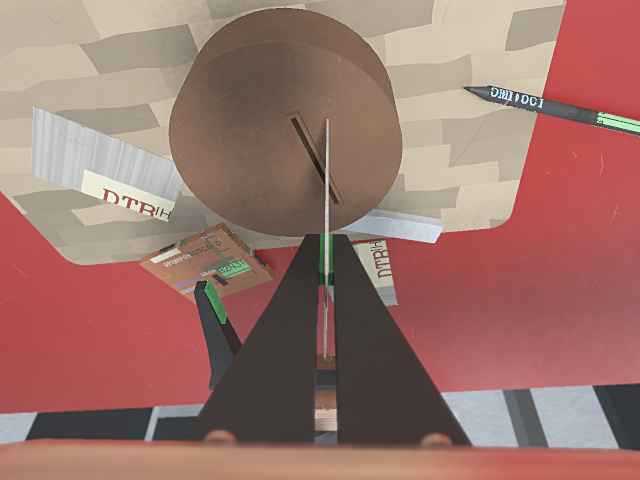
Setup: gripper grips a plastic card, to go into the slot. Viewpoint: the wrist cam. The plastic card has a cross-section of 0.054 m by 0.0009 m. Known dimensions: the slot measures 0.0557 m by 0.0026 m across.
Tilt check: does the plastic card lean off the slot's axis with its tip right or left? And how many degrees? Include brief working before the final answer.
Tip at (326, 168)
50 mm back along its center line: (326, 244)
If it were straight, that would be at (326, 244)
The difference has a component of 0.0 px left
At about 2.46 px/mm, that's 0.0 / 2.46 = 0.0 mm
Its tail end leans asin(0.0 / 50) = 0° that way
Answer: 0 deg

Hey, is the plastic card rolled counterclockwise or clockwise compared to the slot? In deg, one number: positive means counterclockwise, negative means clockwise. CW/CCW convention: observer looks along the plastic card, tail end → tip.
-23

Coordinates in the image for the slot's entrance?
(317, 165)

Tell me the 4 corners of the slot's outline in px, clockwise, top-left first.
(290, 119), (295, 117), (339, 203), (335, 204)

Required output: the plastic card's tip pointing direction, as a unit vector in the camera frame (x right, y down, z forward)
[0.01, -0.74, 0.67]

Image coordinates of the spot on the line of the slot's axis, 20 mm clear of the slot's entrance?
(316, 192)

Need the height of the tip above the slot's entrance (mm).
1.8 mm

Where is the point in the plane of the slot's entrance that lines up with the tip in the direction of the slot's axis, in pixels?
(326, 165)
